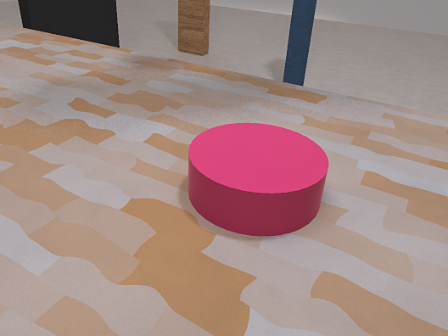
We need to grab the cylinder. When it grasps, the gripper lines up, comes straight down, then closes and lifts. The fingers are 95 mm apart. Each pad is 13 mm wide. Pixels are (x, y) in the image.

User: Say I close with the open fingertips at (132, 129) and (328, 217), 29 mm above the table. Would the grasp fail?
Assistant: Yes
